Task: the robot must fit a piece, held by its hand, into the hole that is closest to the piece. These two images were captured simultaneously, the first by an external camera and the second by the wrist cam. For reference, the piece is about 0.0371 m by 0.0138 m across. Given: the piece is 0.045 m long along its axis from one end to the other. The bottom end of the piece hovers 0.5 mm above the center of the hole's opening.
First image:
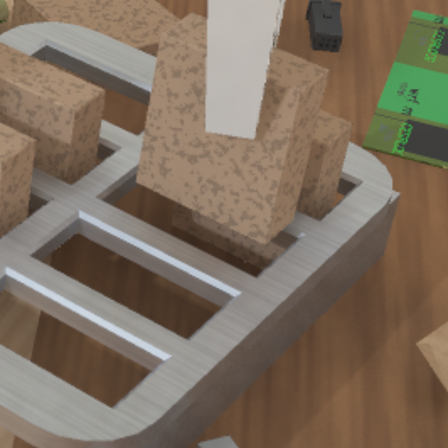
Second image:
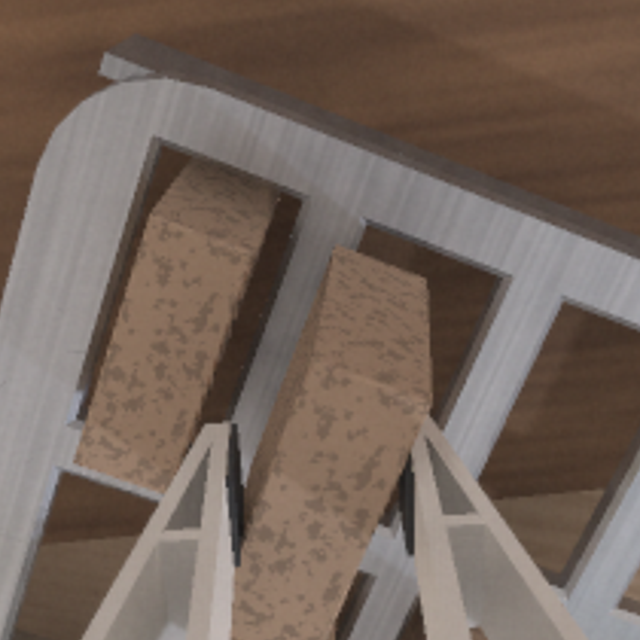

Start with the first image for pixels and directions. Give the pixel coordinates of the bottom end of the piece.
(213, 201)
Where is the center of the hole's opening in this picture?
(199, 215)
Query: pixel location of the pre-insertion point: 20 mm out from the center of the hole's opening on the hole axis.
(211, 149)
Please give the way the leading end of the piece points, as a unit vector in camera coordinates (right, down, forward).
[-0.02, 0.80, 0.60]
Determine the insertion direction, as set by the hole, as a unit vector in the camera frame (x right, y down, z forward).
[-0.02, 0.80, 0.60]
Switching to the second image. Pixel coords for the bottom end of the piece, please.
(335, 374)
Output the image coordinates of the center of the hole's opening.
(378, 388)
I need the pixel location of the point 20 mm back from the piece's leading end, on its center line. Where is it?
(327, 432)
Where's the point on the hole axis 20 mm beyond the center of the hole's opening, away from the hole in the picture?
(375, 447)
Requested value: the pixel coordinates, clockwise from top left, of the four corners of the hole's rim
(366, 226), (504, 280), (389, 532), (263, 488)
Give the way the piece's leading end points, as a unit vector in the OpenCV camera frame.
[0.01, -0.44, 0.90]
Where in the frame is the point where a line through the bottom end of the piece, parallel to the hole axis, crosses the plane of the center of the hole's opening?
(335, 373)
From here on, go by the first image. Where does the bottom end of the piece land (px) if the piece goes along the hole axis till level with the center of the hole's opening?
(212, 203)
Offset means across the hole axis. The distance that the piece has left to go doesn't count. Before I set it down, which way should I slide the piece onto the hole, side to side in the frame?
Left
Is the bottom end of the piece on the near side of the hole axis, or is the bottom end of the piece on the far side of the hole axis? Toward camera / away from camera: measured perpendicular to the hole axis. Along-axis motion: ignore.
far side
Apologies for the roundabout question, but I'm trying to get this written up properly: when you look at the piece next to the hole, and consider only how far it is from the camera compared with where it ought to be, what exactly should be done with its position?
Move it closer to the camera
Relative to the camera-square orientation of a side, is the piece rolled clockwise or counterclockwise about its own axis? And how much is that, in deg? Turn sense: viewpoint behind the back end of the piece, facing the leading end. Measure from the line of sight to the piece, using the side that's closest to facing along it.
25° clockwise
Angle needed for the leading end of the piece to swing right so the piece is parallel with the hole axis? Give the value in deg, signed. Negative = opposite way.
0
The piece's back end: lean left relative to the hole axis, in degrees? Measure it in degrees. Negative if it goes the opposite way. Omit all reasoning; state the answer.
0
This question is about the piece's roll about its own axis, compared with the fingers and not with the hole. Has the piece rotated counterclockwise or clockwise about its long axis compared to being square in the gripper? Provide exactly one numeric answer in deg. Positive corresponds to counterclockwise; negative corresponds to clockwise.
-23
